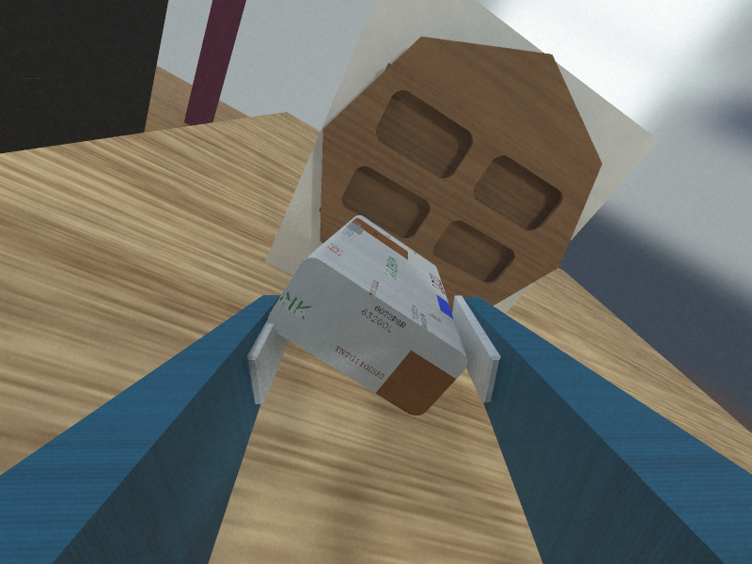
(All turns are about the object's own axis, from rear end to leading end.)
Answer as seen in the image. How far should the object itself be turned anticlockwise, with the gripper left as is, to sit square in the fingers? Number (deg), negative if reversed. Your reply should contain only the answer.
32
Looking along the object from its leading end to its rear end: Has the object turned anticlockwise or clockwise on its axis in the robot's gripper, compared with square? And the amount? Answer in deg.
anticlockwise, 32 degrees
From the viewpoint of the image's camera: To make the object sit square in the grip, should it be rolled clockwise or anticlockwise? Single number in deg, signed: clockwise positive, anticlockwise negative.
-32
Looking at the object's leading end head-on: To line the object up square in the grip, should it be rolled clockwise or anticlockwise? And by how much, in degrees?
clockwise, 32 degrees
